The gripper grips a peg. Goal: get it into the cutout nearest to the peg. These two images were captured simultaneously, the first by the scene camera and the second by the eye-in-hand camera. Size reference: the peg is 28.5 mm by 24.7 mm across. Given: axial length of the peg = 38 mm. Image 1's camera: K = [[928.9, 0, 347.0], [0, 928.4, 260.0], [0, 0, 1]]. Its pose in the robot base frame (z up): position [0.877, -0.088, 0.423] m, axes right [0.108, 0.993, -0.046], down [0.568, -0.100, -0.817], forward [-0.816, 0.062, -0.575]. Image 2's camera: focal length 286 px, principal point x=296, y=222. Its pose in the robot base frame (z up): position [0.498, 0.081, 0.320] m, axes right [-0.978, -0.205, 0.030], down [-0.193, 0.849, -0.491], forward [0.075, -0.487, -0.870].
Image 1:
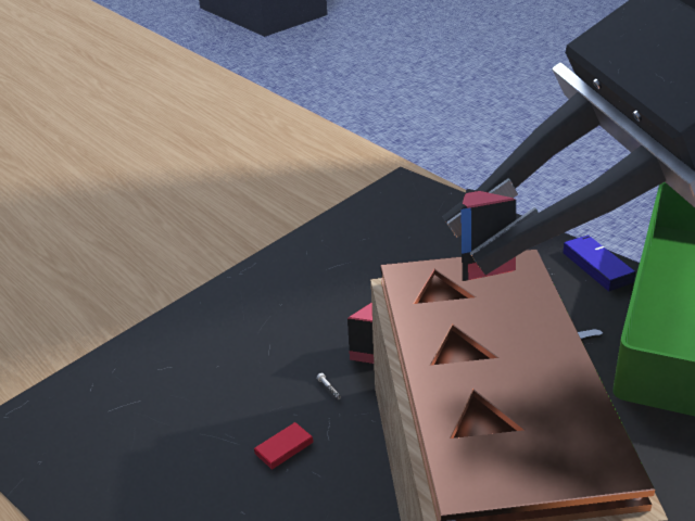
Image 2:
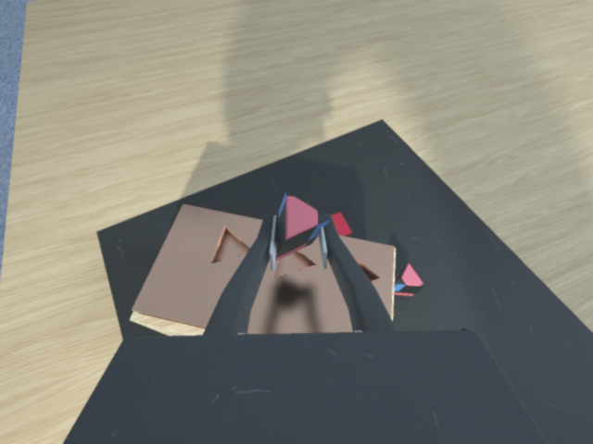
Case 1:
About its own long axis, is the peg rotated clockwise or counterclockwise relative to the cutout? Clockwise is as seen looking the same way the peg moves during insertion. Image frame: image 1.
Counterclockwise
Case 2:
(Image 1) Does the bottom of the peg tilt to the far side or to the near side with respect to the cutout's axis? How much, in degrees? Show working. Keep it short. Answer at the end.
If it were straight, the peg would be seen about 54° from end-on
It's seen about 66° from end-on
Its top leans 66 - 54 = 12° to the far side, so its bottom points to the near side
Answer: Near side, 12°
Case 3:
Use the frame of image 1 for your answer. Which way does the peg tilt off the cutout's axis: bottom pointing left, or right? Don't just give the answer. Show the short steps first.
Bottom at x=481, y=270
30 mm back along its center line: x=481, y=213
If it were straight, that would be at x=483, y=219
The difference has a component of 2.7 px left
At about 2.13 px/mm, that's 2.7 / 2.13 = 1.3 mm
Its top leans asin(1.3 / 30) = 2° that way, so its bottom points right
Answer: Right
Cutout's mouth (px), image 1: x=460, y=348
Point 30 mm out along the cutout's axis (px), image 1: x=461, y=303
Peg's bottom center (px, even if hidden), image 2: x=287, y=242
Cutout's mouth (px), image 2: x=291, y=259
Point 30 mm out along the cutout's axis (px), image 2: x=292, y=243
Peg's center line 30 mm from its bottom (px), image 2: x=298, y=221
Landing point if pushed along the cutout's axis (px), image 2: x=287, y=269
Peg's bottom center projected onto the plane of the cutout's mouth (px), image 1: x=477, y=348
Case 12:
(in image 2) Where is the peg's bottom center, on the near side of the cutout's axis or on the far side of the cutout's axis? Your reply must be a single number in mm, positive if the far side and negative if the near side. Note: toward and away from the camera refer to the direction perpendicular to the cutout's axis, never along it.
-8.6
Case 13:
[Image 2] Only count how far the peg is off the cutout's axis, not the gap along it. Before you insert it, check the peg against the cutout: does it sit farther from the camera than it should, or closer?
Closer
